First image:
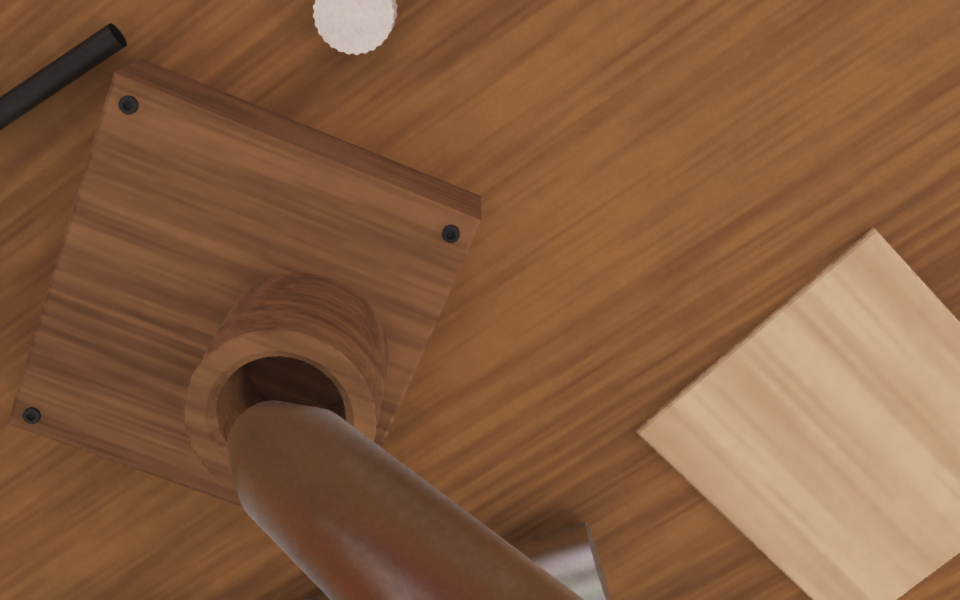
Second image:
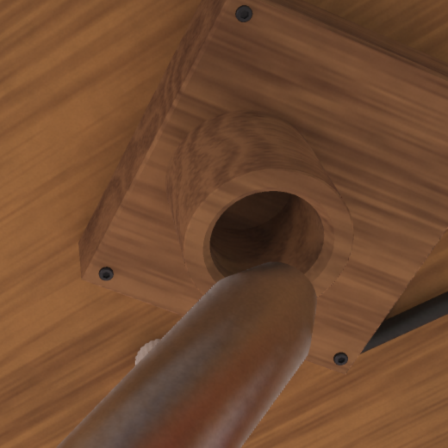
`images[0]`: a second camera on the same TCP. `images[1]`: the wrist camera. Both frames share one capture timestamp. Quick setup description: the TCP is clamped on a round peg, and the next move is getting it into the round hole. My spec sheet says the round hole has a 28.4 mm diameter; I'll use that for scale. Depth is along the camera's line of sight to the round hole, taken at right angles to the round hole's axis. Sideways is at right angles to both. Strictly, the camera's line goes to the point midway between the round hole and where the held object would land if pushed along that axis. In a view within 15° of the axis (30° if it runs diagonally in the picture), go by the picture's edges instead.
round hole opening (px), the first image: [279, 419]
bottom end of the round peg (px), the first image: [265, 439]
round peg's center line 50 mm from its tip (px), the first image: [391, 550]
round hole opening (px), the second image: [268, 245]
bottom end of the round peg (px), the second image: [281, 294]
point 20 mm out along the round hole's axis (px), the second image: [287, 289]
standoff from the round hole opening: 1.64 cm
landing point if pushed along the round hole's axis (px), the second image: [266, 258]
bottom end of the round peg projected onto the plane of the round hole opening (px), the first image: [279, 404]
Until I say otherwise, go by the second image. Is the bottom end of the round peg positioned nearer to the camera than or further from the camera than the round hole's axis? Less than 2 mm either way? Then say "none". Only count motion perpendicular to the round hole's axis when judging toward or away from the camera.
further
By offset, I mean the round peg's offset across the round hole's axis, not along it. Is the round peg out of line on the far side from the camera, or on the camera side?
On the far side from the camera, 3.3 mm.
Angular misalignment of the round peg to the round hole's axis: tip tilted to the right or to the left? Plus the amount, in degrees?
right, 31°
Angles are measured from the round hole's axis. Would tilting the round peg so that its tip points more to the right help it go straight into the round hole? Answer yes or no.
no
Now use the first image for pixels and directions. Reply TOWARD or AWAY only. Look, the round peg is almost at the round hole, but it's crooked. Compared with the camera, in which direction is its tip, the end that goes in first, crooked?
AWAY
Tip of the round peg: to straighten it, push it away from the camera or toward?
Toward
